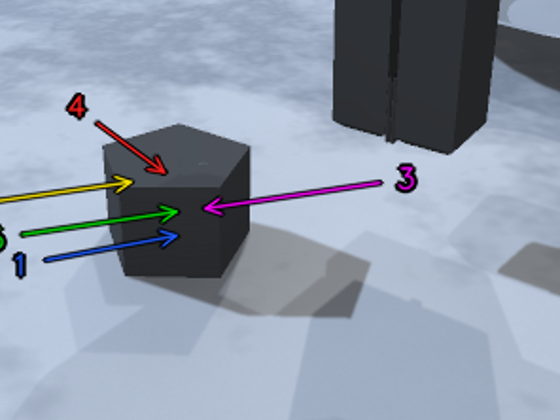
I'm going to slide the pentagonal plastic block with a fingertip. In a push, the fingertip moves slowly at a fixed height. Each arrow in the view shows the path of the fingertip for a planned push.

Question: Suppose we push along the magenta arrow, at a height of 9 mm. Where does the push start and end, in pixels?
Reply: From [380, 182] to [205, 208]

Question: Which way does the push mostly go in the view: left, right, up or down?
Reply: left

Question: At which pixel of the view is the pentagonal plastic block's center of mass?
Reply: [175, 200]

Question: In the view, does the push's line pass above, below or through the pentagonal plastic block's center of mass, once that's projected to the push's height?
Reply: Through it

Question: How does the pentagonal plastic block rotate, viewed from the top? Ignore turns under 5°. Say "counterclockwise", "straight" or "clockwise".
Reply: straight
